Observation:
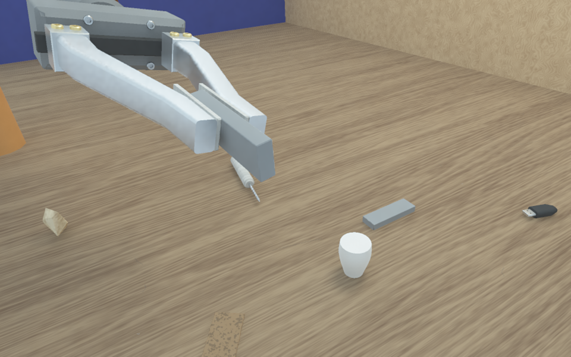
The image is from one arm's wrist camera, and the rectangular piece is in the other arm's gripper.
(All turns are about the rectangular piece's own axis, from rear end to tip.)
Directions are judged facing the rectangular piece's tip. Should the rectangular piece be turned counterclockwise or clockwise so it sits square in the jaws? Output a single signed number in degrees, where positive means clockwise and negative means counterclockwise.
17
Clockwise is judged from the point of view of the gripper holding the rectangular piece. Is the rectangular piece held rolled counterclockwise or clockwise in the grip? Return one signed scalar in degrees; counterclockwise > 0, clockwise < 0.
-17
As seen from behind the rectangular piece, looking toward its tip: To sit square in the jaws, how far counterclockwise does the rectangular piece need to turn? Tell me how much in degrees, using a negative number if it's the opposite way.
17
